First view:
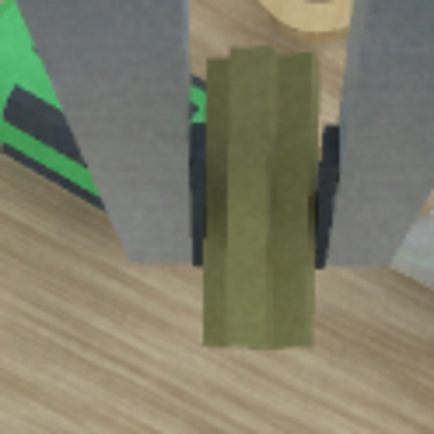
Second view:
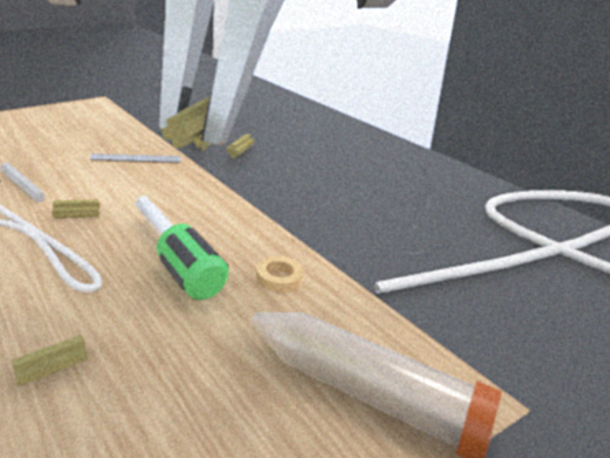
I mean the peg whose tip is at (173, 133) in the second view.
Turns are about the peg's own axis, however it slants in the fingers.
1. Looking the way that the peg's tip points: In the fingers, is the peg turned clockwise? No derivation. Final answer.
Yes
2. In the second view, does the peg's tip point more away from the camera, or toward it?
Toward
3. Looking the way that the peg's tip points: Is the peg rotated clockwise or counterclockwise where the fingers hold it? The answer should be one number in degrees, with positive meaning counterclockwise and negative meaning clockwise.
-15
